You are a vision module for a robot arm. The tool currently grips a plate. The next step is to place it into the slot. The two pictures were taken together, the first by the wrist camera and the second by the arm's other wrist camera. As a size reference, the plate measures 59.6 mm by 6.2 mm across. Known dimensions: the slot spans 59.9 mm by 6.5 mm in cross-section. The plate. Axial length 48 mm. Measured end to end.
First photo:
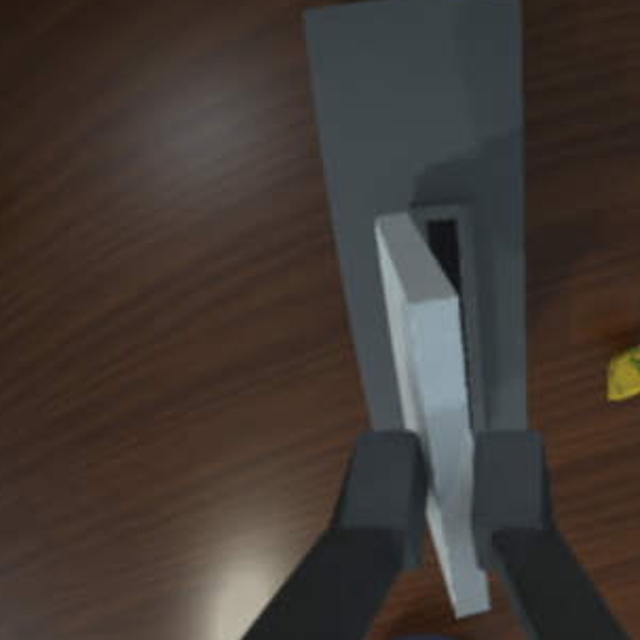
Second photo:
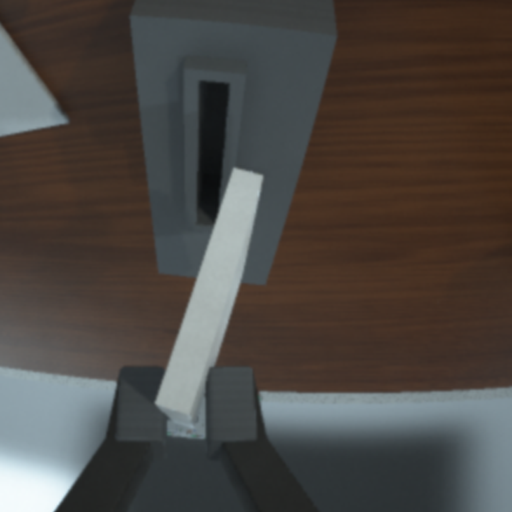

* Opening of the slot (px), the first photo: (451, 338)
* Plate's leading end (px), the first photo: (408, 350)
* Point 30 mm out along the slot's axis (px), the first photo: (456, 417)
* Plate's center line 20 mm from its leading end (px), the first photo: (423, 395)
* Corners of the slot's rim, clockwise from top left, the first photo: (426, 221), (456, 218), (473, 434), (449, 436)
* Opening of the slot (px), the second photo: (209, 167)
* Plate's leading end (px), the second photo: (239, 231)
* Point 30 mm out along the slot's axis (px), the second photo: (195, 273)
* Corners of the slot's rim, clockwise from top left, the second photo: (198, 81), (229, 84), (217, 227), (195, 224)
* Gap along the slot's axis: 14.0 mm
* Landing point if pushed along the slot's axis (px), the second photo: (243, 185)
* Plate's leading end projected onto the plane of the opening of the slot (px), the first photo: (409, 318)
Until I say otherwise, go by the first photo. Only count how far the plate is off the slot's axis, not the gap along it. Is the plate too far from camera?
No
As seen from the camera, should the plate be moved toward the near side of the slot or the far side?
far
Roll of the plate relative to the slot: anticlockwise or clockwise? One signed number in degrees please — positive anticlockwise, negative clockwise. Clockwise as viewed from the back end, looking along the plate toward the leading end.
0.0
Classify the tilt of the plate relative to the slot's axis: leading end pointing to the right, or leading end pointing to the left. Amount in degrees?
9.9° left
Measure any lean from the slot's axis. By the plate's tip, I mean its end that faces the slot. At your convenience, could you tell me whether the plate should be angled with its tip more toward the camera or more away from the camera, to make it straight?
Toward
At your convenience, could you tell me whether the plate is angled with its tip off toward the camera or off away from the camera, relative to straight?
Away
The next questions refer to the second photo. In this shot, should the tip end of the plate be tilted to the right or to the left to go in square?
It should be tilted to the left.
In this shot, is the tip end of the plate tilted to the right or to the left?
It's tilted to the right.
